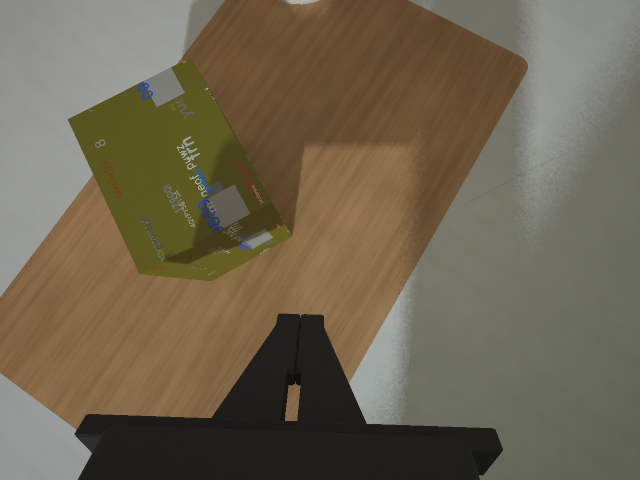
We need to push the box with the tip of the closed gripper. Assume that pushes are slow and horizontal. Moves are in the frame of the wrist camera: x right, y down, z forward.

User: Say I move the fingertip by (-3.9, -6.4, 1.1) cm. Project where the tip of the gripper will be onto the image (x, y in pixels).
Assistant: (213, 169)

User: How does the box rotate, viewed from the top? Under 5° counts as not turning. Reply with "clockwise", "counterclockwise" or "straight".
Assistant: counterclockwise
